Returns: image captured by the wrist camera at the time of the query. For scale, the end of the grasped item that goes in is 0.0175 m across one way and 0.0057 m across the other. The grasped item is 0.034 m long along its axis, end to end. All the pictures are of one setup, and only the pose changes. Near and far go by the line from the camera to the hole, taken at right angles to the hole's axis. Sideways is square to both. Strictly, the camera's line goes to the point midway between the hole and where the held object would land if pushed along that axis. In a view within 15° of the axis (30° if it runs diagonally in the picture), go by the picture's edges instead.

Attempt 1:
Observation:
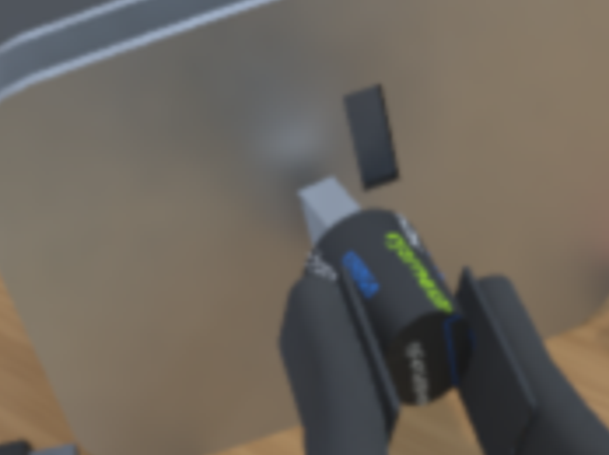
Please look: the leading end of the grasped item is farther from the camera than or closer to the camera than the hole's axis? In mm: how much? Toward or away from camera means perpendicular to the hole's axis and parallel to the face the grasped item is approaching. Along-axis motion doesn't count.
Farther, 7 mm
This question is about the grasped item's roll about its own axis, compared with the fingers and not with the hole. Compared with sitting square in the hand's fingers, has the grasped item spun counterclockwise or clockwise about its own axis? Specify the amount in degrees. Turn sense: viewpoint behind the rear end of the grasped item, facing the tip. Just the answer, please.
Counterclockwise, 22°
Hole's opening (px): [372, 139]
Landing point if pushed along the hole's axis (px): [318, 213]

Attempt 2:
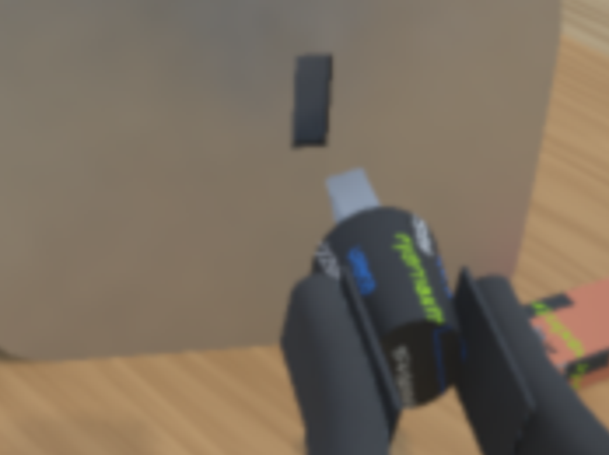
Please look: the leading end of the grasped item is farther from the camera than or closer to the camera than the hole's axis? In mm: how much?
Farther, 7 mm
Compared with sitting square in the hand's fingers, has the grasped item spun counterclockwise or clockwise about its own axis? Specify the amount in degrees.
Counterclockwise, 21°
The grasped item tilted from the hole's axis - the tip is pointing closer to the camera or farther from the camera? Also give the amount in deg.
Farther, 1°
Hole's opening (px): [311, 102]
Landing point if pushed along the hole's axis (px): [321, 135]

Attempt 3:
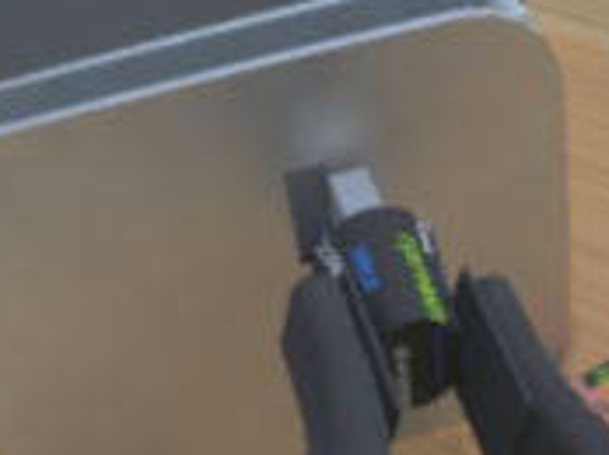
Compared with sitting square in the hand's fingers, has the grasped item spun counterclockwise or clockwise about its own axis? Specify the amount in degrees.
Counterclockwise, 17°
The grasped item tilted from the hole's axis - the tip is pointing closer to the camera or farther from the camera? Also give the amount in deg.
Closer, 1°
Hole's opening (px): [311, 216]
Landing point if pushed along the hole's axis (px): [348, 206]

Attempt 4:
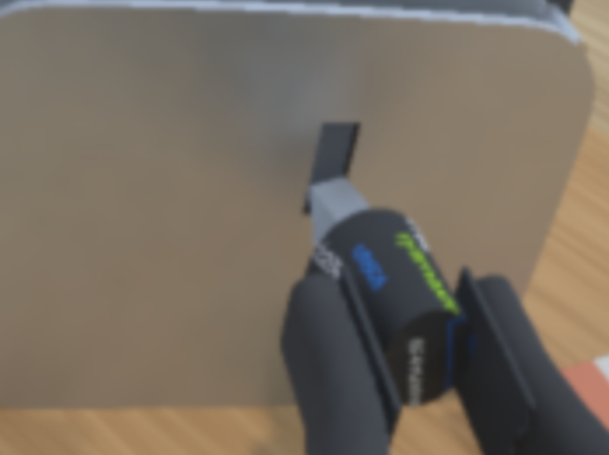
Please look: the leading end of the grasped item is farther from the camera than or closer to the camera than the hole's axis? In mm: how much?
Farther, 3 mm
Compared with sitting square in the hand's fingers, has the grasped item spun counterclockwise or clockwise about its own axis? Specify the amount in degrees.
Counterclockwise, 13°
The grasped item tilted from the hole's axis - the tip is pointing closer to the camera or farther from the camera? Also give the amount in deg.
Farther, 4°
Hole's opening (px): [330, 170]
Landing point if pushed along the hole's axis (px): [316, 192]

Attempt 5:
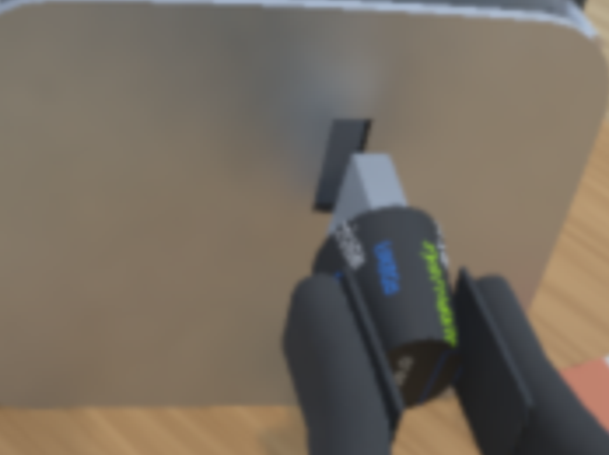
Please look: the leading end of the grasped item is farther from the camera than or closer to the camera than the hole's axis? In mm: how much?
Farther, 2 mm
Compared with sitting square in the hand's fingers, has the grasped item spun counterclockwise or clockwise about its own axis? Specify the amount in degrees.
0°
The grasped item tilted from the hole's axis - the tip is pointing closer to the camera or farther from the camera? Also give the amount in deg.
Closer, 6°
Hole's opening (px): [341, 167]
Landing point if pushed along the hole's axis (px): [348, 173]

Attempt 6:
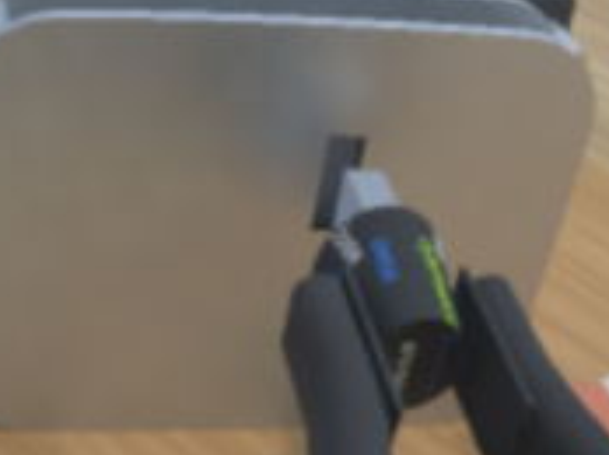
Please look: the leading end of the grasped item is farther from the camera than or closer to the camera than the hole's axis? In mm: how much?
0 mm
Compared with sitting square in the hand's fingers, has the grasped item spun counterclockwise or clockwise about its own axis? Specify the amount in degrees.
0°
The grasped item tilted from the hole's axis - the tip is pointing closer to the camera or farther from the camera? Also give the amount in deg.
0°
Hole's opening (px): [337, 184]
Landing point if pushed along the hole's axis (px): [337, 184]

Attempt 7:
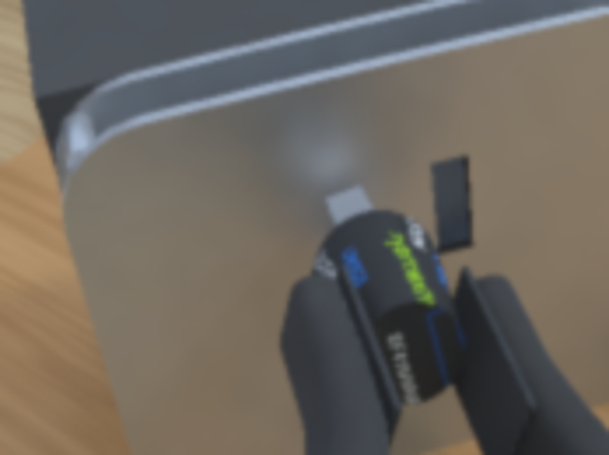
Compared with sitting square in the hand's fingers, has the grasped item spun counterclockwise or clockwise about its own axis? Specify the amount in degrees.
Counterclockwise, 25°
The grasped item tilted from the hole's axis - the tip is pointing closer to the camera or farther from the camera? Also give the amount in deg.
Farther, 9°
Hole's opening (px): [452, 206]
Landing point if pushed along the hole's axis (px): [352, 227]

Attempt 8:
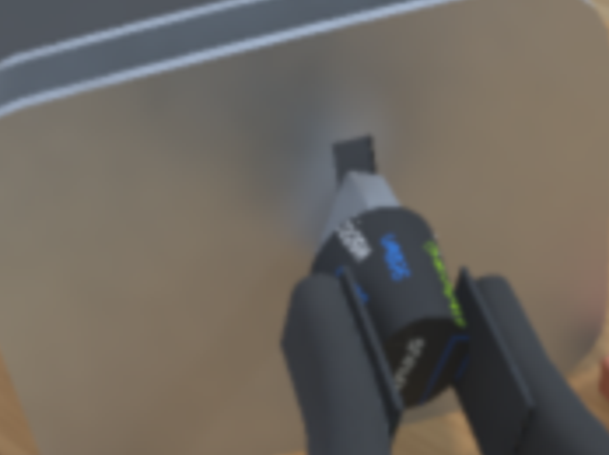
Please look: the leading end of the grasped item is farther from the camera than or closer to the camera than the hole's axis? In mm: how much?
Farther, 4 mm
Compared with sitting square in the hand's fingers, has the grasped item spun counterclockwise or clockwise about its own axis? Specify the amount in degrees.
Clockwise, 9°
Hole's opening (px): [358, 187]
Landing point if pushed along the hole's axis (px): [344, 217]
